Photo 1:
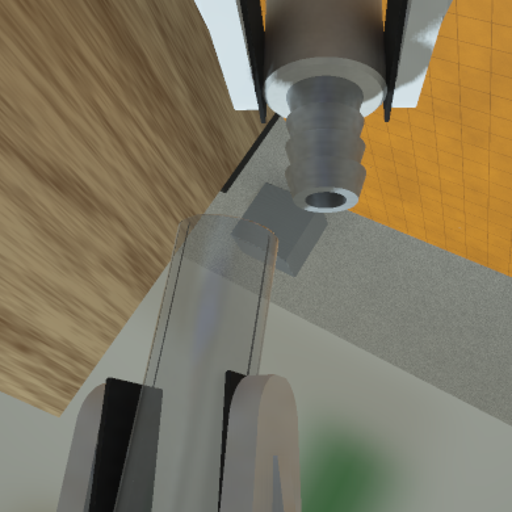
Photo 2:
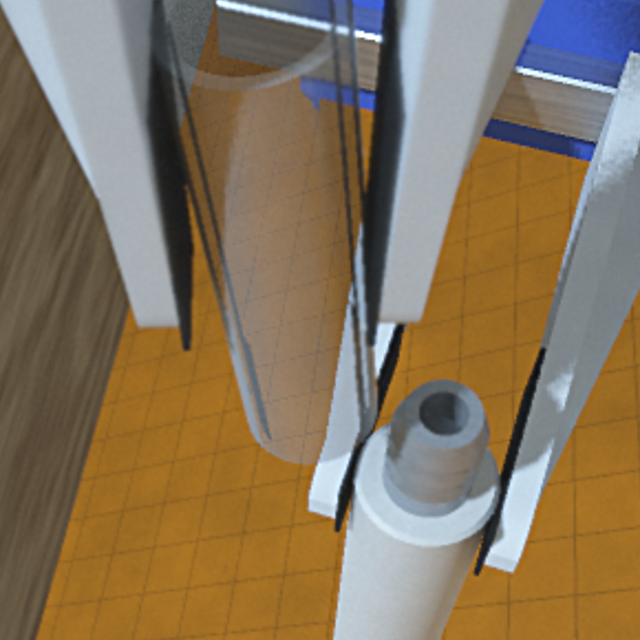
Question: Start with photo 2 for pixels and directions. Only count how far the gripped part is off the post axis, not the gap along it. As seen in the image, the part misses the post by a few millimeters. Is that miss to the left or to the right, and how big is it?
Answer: To the left, 13 mm
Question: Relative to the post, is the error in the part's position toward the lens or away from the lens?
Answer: Toward the lens
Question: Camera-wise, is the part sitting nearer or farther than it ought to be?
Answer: nearer
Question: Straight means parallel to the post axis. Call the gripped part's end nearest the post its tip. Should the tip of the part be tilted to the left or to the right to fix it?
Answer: The tip should be tilted to the left.
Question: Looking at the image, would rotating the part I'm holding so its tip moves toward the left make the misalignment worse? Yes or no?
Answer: No
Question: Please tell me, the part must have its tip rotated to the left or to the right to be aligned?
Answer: To the left.
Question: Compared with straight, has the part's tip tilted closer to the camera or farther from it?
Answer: Closer to the camera.
